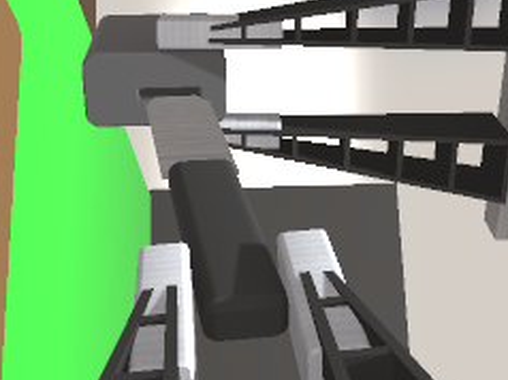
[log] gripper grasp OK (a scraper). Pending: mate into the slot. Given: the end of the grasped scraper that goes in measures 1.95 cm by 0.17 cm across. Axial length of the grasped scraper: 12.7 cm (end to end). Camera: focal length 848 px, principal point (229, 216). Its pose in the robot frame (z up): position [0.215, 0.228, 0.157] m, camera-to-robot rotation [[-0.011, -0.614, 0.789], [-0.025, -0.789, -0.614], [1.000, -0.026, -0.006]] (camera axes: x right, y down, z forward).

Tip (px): (175, 97)
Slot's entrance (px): (169, 94)
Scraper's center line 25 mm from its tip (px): (184, 125)
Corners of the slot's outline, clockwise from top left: (138, 89), (200, 88), (200, 98), (139, 100)
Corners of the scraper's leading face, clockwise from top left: (155, 97), (195, 95), (196, 97), (155, 99)
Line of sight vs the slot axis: 15.7°
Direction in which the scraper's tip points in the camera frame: [-0.16, -0.45, 0.88]
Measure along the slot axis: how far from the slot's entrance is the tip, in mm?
Can't tell exactly at this size: about 13 to 44 mm. A closer look would help.
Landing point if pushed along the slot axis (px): (175, 73)
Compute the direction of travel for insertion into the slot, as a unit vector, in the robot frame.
[0.97, -0.24, -0.06]
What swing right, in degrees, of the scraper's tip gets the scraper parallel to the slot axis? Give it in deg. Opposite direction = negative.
5.7
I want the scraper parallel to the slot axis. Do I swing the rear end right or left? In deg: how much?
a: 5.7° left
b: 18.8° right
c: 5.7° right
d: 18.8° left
a
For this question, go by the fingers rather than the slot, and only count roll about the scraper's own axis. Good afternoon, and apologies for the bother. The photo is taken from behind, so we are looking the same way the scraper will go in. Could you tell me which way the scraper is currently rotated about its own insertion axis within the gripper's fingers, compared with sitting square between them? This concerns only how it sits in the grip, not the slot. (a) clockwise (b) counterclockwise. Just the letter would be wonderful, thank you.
a
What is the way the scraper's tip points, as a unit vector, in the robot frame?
[0.97, -0.18, -0.15]
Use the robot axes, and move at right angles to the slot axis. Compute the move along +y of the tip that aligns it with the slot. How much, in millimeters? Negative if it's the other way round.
-7
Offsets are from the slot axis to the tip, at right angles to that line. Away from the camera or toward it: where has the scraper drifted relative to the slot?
Toward it
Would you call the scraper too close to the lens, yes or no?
Yes
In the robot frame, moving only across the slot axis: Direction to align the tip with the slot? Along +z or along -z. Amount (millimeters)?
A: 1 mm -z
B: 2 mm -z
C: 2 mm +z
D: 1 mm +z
B
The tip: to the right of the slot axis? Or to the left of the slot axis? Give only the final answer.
Right
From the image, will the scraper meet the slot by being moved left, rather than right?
Yes
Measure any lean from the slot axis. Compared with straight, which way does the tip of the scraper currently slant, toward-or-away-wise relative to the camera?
Toward the camera
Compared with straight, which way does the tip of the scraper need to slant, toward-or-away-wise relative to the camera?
Away from the camera
